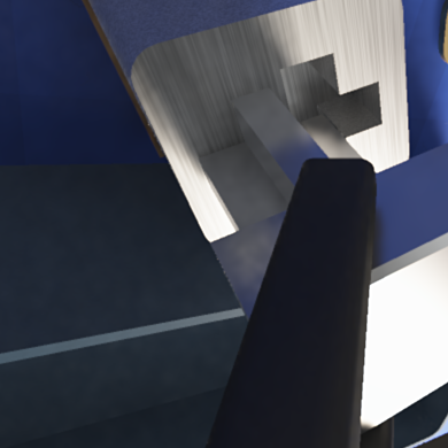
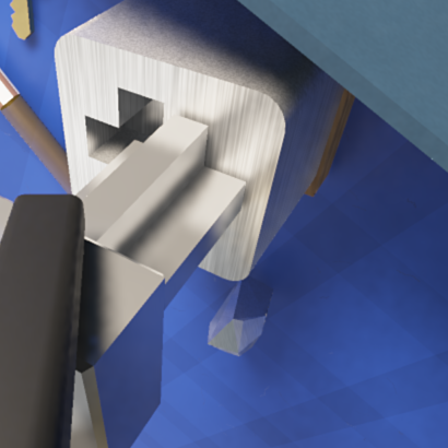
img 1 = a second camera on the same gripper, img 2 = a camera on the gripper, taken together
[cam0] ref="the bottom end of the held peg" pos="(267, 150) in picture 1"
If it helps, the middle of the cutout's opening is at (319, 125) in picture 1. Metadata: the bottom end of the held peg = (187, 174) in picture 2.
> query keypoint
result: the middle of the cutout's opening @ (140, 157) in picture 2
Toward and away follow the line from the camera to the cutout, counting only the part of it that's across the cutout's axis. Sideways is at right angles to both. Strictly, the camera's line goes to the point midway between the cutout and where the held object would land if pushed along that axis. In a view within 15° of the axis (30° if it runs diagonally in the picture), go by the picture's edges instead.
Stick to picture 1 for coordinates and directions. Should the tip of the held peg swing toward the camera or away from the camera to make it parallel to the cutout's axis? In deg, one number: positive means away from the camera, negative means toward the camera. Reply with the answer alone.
-2

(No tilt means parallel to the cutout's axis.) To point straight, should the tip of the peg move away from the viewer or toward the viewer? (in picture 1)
toward

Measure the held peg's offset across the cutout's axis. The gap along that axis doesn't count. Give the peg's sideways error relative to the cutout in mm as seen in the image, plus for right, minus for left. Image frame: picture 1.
-10.7 mm

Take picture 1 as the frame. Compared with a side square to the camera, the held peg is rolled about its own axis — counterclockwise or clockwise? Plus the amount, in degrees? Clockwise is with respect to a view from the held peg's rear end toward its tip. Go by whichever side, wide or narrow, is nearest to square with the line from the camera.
16 degrees clockwise
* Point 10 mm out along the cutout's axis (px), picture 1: (343, 153)
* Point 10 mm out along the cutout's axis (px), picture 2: (111, 183)
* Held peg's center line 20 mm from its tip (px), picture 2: (128, 237)
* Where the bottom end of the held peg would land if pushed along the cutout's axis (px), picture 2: (188, 172)
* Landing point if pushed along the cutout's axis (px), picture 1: (266, 148)

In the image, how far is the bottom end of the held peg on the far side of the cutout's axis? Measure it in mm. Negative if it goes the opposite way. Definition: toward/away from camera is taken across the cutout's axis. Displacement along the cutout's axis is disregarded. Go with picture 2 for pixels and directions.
-6.9

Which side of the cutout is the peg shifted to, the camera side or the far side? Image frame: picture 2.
The camera side, 6.9 mm.

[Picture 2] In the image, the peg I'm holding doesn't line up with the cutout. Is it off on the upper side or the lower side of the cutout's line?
lower

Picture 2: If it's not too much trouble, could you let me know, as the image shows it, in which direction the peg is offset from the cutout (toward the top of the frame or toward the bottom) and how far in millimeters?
Toward the bottom of the frame, 8.7 mm
